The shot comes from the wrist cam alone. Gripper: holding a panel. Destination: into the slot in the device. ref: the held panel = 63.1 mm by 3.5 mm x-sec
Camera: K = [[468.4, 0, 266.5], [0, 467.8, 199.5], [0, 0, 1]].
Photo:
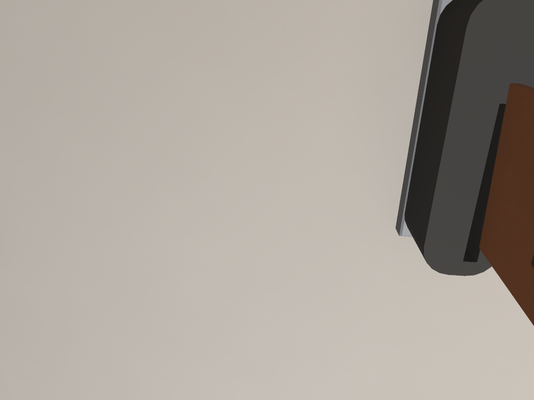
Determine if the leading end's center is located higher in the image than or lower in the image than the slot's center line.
Higher
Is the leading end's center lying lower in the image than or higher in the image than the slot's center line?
Higher
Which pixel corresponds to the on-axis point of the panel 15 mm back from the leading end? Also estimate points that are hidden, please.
(514, 184)
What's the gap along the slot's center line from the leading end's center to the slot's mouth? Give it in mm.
7.1 mm
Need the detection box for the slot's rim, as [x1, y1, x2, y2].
[463, 103, 515, 262]
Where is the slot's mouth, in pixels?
(487, 188)
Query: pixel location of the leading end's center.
(498, 171)
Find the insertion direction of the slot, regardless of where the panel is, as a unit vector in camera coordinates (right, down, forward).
[0.05, -0.37, 0.93]
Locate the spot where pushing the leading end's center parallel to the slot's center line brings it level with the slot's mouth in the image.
(490, 165)
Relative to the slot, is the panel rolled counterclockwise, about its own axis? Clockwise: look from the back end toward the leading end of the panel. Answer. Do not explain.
Yes
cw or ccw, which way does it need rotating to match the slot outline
cw
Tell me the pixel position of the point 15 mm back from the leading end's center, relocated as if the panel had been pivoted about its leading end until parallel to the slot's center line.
(516, 185)
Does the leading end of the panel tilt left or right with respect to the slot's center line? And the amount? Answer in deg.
Right, 3 degrees
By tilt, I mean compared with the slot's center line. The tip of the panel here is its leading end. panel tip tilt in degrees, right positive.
3
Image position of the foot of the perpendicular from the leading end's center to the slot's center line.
(495, 194)
